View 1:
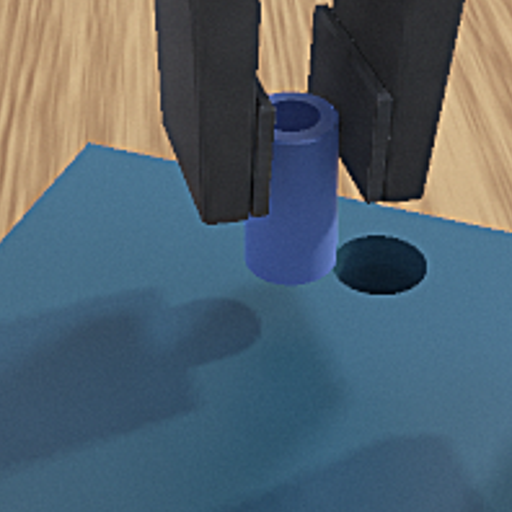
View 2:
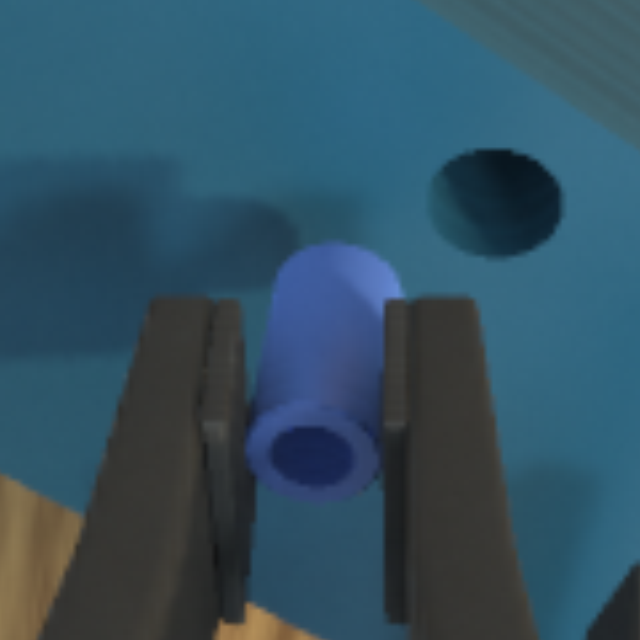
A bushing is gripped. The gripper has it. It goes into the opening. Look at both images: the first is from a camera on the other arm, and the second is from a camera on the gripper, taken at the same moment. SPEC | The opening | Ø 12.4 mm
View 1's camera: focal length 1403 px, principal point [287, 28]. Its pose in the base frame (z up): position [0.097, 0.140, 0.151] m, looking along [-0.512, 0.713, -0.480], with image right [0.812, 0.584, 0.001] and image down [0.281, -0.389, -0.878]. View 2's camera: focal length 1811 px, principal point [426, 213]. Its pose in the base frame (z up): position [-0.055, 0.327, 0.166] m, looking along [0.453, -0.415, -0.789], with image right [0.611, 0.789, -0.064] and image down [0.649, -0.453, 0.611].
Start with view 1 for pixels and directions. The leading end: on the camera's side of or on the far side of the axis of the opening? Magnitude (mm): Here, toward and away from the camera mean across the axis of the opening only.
camera's side, 9 mm

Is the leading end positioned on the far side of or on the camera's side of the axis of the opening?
camera's side

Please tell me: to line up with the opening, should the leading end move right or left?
right

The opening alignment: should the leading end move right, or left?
right
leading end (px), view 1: [290, 255]
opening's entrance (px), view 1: [379, 264]
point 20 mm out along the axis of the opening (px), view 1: [384, 134]
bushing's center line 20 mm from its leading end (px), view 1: [290, 116]
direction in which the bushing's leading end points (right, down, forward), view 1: [0.00, 0.88, 0.48]
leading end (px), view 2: [338, 293]
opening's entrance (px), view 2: [494, 204]
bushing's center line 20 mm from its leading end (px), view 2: [312, 456]
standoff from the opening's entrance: 8 mm
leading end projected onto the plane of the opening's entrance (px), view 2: [346, 238]
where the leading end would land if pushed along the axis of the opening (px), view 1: [290, 305]
